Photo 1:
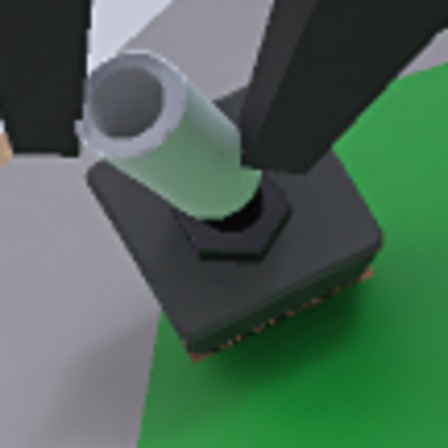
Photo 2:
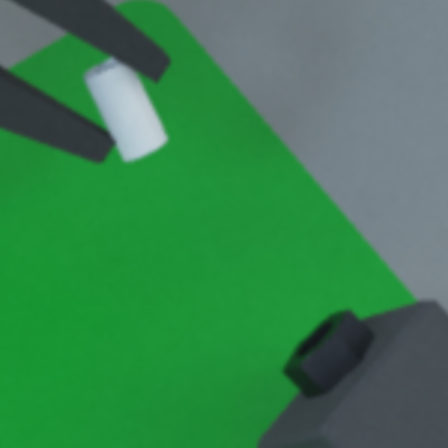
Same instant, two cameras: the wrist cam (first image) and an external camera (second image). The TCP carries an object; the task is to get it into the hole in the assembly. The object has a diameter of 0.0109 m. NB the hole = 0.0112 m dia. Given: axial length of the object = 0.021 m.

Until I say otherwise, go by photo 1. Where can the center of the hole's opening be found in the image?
[230, 201]

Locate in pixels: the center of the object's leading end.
[212, 172]

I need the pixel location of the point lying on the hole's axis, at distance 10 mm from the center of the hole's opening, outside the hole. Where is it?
[228, 186]

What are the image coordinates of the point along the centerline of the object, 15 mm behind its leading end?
[154, 125]

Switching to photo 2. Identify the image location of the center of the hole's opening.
[315, 339]

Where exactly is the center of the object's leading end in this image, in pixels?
[145, 148]

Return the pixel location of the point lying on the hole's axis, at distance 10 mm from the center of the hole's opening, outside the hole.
[284, 307]

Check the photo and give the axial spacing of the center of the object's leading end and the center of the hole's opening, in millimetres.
56

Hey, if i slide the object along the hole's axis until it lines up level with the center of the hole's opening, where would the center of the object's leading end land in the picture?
[313, 326]

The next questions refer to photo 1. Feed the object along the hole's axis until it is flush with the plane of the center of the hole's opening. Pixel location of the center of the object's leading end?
[228, 262]

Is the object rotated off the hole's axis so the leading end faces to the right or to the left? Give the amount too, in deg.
18° right

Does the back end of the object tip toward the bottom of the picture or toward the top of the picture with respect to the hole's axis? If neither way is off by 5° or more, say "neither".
neither

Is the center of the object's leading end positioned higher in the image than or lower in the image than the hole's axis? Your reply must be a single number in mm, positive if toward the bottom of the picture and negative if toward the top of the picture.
+11

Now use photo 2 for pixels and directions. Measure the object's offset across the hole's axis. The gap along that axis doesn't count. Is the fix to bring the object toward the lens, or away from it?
Toward the lens, 11 mm.

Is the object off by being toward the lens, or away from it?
Away from the lens, 11 mm.

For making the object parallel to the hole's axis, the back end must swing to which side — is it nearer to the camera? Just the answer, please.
no
